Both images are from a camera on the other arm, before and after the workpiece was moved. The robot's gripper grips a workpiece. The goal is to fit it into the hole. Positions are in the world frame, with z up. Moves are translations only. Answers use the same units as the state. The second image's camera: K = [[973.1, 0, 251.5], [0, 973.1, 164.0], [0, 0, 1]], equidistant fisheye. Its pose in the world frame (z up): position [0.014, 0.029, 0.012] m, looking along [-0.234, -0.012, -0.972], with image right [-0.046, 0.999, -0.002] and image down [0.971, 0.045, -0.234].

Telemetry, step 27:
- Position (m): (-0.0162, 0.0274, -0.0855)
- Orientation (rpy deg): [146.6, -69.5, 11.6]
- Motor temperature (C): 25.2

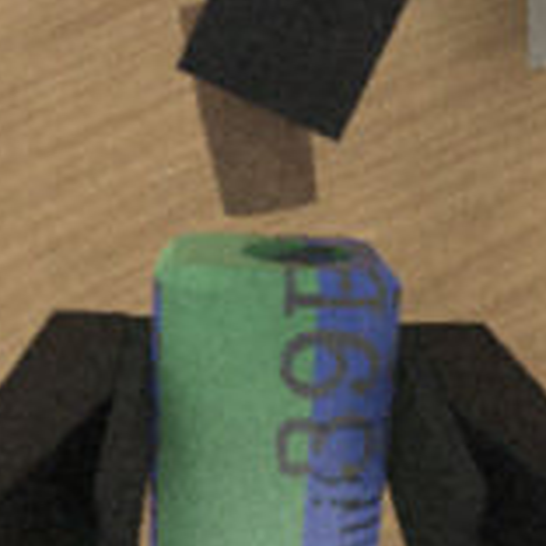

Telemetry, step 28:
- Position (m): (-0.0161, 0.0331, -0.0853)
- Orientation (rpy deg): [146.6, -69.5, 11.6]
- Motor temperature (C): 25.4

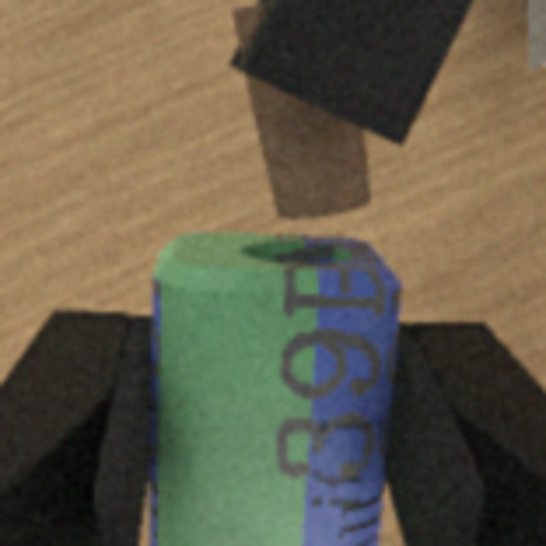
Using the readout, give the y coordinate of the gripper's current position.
0.0331 m
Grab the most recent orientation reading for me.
[146.6, -69.5, 11.6]
